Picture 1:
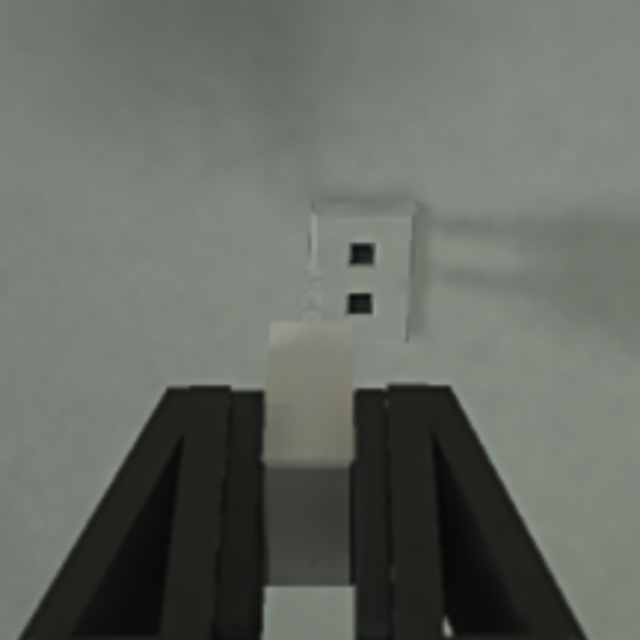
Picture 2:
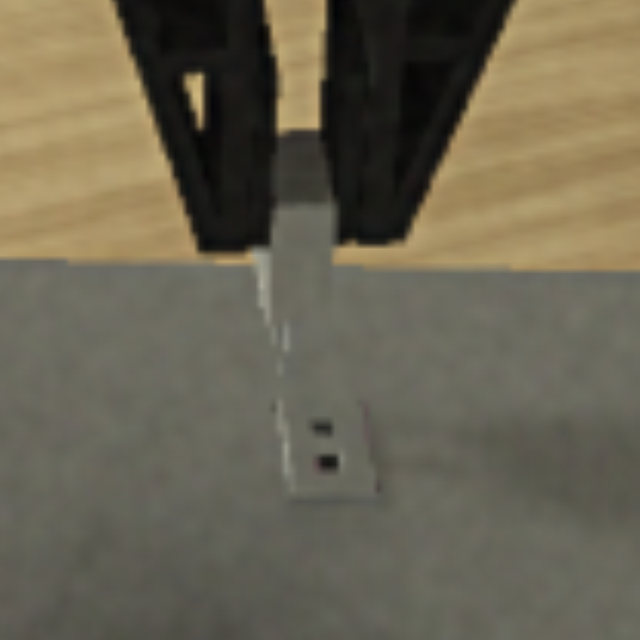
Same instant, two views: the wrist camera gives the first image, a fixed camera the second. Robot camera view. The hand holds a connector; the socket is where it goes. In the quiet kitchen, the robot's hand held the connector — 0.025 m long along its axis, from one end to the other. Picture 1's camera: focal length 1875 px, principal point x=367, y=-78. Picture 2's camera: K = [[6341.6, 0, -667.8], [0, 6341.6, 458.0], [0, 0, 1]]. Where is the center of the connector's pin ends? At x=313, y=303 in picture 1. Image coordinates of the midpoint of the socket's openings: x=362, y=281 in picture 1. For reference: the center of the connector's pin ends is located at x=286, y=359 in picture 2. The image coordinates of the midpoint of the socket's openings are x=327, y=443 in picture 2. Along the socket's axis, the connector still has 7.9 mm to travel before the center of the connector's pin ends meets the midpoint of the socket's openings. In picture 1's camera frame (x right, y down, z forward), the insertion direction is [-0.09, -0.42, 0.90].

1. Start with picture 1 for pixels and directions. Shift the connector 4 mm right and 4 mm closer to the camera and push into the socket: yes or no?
No. That move goes the wrong way. Tilt the connector's back end 4° right, pivoting on its leading end. Move the connector 4 mm right and 4 mm farther from the camera. Then slide it straight in.
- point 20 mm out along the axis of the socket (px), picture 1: x=385, y=439
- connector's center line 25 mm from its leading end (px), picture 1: x=308, y=524
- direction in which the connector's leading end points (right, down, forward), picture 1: [-0.01, -0.42, 0.91]
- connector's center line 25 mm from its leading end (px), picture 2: x=297, y=168
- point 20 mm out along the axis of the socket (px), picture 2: x=354, y=295
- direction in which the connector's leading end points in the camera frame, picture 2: [0.06, 0.72, 0.69]
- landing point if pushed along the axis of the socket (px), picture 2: x=276, y=416
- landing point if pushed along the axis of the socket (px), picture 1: x=307, y=246
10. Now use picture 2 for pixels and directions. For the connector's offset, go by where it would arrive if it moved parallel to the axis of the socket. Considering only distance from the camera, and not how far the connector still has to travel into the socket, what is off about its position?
It is too far from the camera
